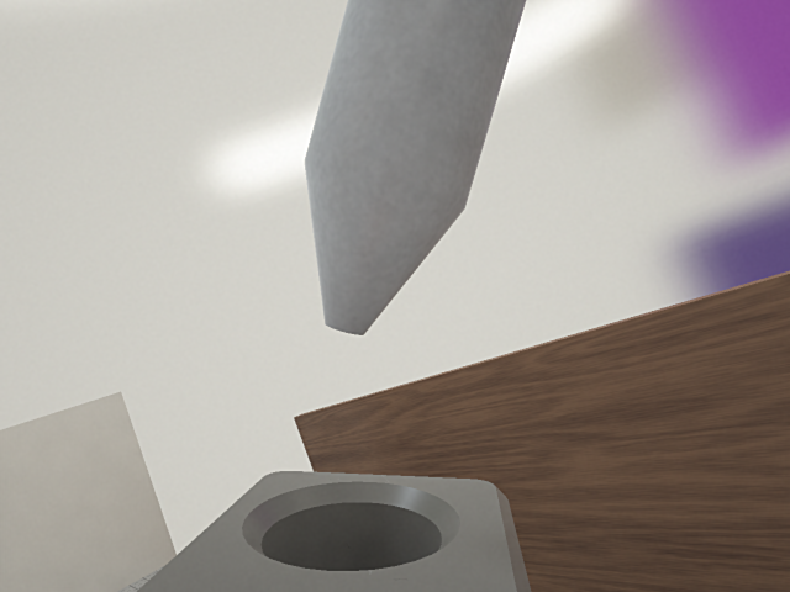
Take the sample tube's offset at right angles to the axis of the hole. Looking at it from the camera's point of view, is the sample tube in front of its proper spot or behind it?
front
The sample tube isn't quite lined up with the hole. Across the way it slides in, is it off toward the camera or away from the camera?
toward
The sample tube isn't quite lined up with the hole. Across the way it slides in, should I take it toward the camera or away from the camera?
away
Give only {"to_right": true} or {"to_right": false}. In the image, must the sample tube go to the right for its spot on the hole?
{"to_right": true}
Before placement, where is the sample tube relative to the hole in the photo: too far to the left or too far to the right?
It's too far to the left.
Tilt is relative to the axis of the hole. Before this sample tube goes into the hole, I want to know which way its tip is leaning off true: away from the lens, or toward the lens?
Away from the lens
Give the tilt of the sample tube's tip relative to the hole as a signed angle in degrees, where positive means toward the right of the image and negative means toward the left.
-15.2°
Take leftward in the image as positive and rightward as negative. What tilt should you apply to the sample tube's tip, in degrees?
-15.2°
